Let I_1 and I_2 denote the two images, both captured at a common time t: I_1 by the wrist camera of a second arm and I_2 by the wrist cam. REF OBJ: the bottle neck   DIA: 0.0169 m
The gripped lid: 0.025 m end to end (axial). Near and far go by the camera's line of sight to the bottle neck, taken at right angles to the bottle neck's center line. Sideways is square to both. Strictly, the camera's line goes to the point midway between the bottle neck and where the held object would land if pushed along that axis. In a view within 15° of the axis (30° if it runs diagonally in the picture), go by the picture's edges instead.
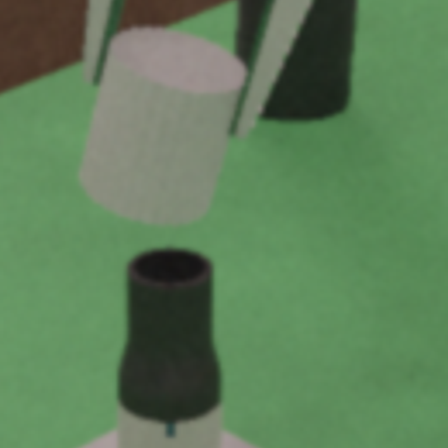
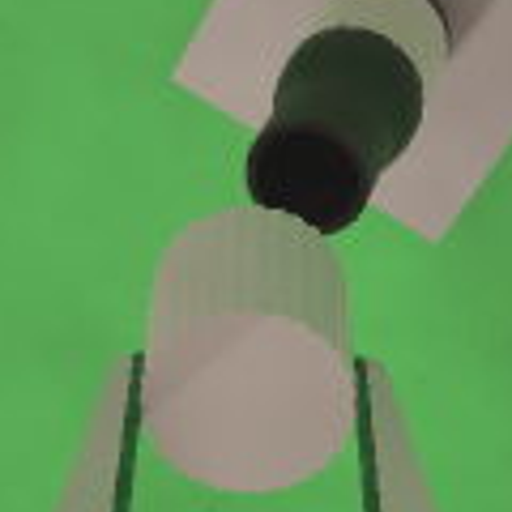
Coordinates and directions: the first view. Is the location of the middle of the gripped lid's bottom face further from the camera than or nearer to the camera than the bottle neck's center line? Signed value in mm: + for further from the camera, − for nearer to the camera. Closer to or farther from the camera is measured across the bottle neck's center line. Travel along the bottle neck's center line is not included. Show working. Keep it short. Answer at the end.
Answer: The first view: leading end at [144, 189], bottle neck at [169, 266]
The second view: leading end at [250, 292], bottle neck at [306, 180]
Let g be the gap along the axis, d the offset away from the first view's camera, and s the offset to the right in the first view
s ≈ -4.7 mm
In the first view it looks 13.8 mm out along the axis: 0.89 g + 0.46 d = 13.8
In the second view it looks 15.5 mm out along the axis: 0.47 g - 0.66 d - 0.59 s = 15.5
Solving: g = 18.6 mm, d = -6.0 mm
Answer: -6.0
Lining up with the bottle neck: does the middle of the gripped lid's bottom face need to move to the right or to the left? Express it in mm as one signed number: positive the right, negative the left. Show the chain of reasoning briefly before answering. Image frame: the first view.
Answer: Leading end at [144, 189], bottle neck at [169, 266]
Gap along the axis ≈ 18.6 mm
Pushed straight on, it lands at [145, 281]
Its miss has a component of 24.8 px to the left
Scale that way ≈ 5.31 px/mm
Offset = 24.8 / 5.31 = 4.7 mm
Answer: 4.7
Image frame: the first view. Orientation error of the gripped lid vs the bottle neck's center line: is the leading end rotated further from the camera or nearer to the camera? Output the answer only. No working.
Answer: Further
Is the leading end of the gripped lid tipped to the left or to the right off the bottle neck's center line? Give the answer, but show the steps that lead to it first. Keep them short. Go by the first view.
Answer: Leading end at [144, 189]
20 mm back along its center line: [171, 88]
If it were straight, that would be at [143, 82]
The difference has a component of 27.7 px to the right
At about 5.81 px/mm, that's 27.7 / 5.81 = 4.8 mm
Its tail end leans asin(4.8 / 20) = 14° that way, so its leading end points to the left
Answer: Left
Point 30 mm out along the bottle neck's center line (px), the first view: [170, 116]
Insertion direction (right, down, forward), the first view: [0.02, 0.84, 0.54]
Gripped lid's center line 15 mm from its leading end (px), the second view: [249, 355]
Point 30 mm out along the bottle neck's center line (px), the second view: [247, 289]
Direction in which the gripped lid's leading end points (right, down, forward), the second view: [0.00, -0.54, 0.84]
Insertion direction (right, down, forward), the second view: [0.25, -0.52, 0.81]
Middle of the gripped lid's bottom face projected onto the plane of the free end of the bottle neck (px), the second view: [285, 226]
